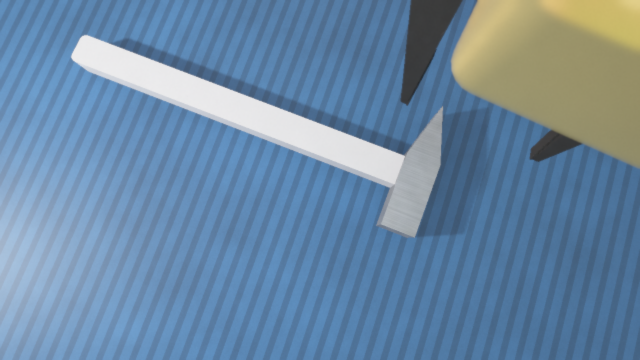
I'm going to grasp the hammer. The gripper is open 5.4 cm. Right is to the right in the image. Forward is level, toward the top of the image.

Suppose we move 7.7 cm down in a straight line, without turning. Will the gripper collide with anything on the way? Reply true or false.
false
